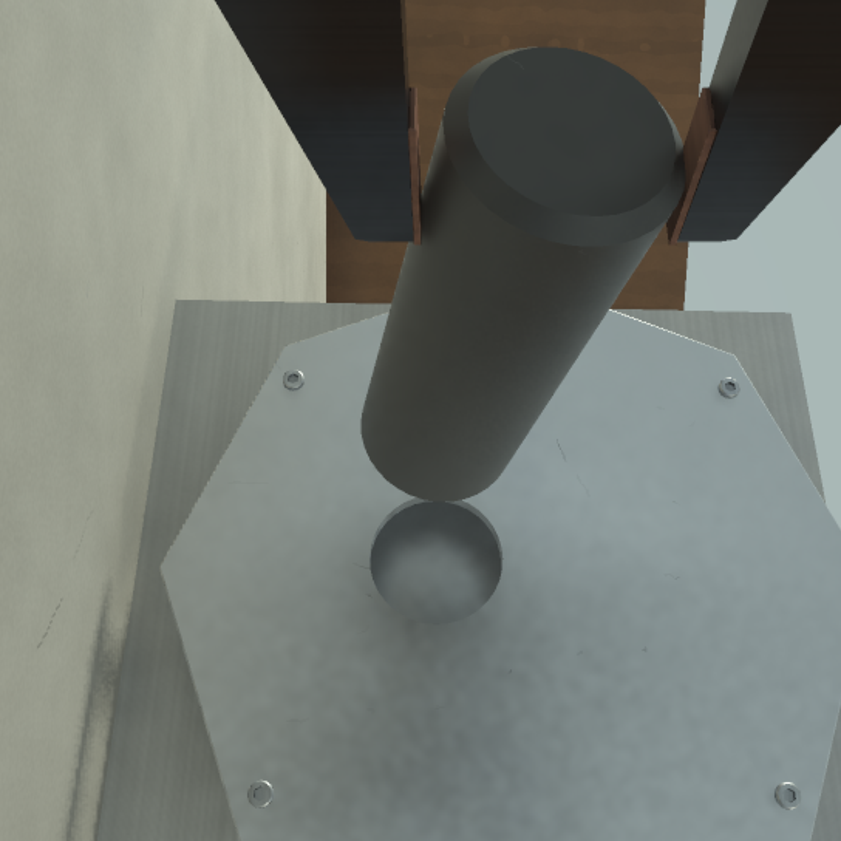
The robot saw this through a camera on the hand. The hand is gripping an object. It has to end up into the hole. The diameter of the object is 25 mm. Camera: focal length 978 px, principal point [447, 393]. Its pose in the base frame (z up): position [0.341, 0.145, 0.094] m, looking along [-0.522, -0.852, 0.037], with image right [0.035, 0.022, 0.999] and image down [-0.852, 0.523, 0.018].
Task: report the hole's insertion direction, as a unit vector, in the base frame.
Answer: [-0.85, -0.53, 0.00]
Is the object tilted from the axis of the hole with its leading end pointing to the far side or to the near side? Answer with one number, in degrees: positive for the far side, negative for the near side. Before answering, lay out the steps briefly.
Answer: If it were straight, the object would be seen about 24° from end-on
It's seen about 26° from end-on
Its back end leans 26 - 24 = 2° to the far side, so its leading end points to the near side
Answer: -2
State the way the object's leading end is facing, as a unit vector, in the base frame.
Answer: [-0.84, -0.52, -0.15]
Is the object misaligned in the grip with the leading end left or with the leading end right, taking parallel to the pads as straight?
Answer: left
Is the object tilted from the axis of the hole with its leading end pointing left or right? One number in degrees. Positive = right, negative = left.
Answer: -9
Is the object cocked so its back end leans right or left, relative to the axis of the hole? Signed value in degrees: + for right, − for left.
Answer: 9
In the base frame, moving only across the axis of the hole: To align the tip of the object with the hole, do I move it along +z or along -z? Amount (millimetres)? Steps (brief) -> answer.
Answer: Move right ≈ 2.0 mm, along [-0.04, 0.07, 1.00]
Move to the far side ≈ -9.1 mm, along [0.53, -0.85, 0.08]
z: 2.0 × 1.0 + -9.1 × 0.08 = 1.3 mm
Answer: 1.3 mm +z
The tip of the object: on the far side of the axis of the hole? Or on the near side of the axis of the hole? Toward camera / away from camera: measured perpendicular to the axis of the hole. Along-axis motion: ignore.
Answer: far side
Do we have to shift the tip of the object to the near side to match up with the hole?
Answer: yes
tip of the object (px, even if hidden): [435, 433]
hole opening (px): [436, 557]
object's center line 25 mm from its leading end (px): [468, 361]
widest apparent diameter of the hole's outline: 133 px
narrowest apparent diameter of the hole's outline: 128 px
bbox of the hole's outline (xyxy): [369, 495, 502, 623]
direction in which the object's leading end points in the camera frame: [-0.19, 0.44, 0.88]
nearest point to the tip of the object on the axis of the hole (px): [443, 487]
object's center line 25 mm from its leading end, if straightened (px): [441, 360]
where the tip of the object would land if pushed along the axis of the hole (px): [430, 512]
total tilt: 9°
